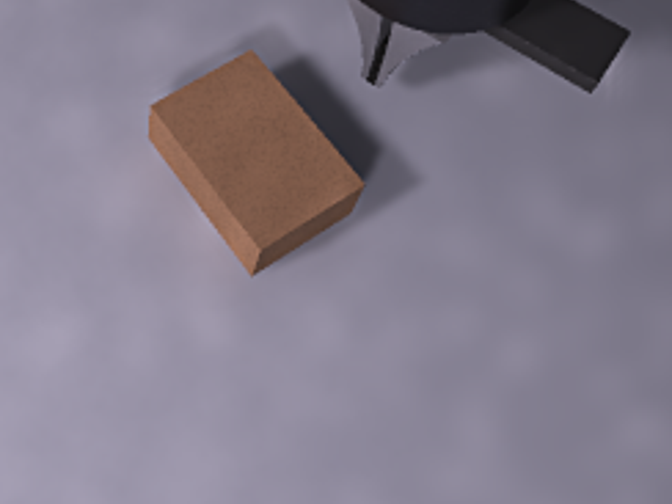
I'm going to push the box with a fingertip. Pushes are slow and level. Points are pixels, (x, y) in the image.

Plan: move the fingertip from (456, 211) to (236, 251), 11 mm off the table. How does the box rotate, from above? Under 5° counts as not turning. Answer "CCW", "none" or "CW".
CW

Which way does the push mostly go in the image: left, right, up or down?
left
